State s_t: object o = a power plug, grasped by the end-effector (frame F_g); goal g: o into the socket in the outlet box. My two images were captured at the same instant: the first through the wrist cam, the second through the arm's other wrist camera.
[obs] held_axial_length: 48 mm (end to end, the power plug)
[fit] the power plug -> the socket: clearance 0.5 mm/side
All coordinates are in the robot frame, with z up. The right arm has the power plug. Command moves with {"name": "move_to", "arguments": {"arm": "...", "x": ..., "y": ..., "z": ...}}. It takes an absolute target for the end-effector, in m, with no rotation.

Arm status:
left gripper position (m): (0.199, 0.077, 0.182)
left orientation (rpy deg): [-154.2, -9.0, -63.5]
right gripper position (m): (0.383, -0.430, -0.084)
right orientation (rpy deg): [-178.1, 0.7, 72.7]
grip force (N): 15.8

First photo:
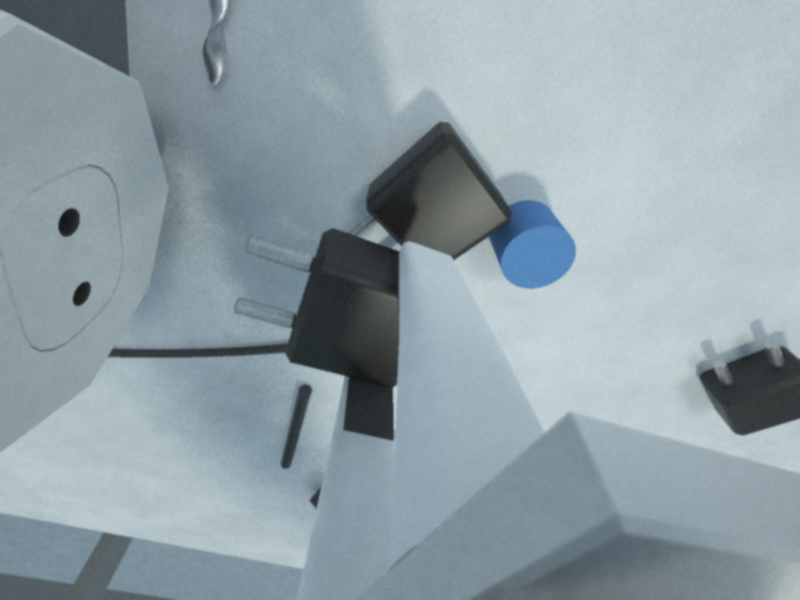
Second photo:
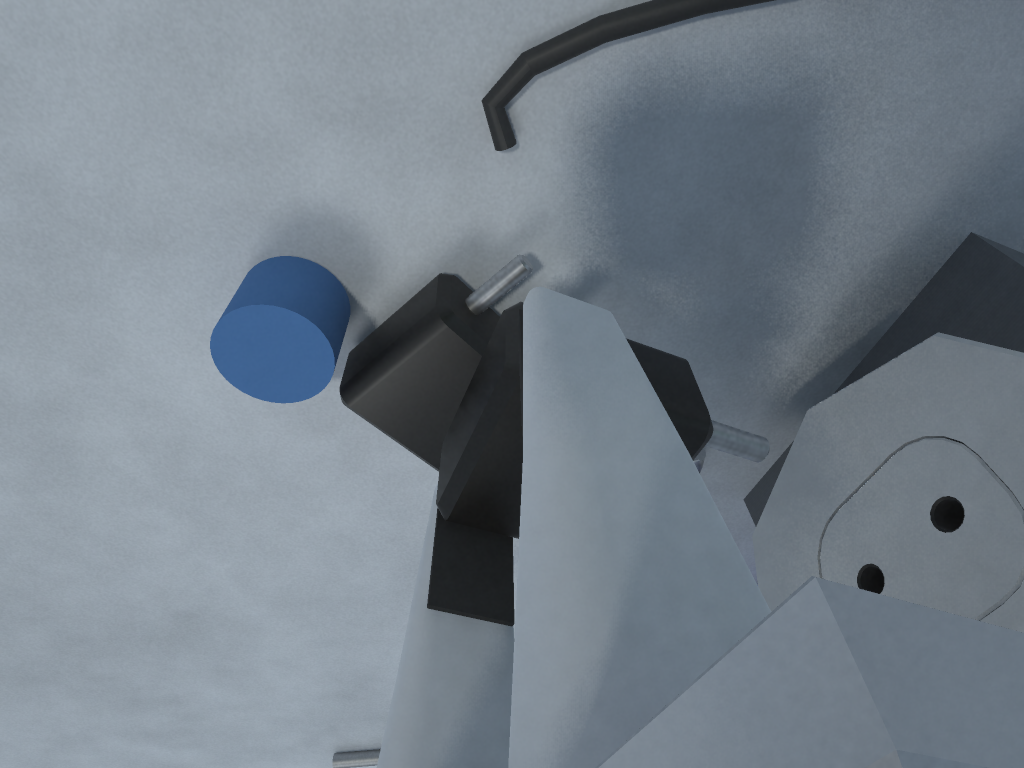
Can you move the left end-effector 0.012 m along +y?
{"name": "move_to", "arguments": {"arm": "left", "x": 0.199, "y": 0.089, "z": 0.182}}
